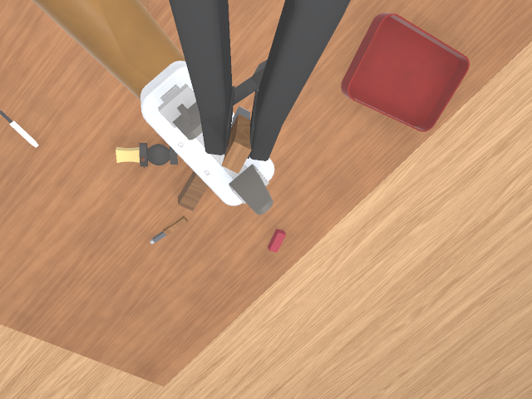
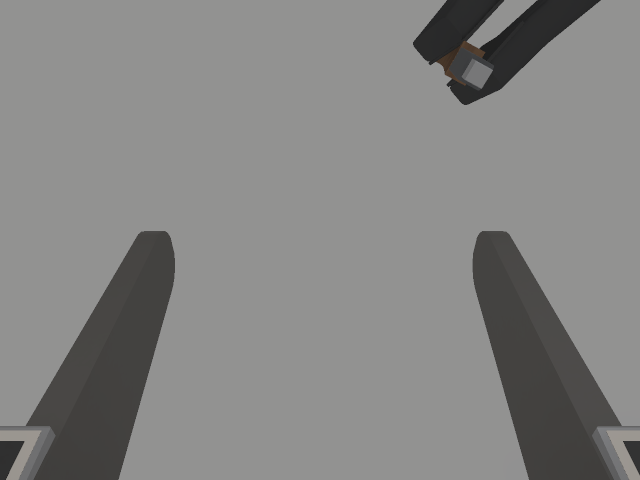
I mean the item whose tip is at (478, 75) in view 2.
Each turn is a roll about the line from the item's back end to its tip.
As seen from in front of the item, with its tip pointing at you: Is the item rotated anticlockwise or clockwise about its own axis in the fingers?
anticlockwise

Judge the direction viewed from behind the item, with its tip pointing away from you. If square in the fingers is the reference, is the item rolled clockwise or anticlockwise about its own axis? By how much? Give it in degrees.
20° clockwise

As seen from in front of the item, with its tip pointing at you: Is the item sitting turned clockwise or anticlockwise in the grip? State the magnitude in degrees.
20° anticlockwise

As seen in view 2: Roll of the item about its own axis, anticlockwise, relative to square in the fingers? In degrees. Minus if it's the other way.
20
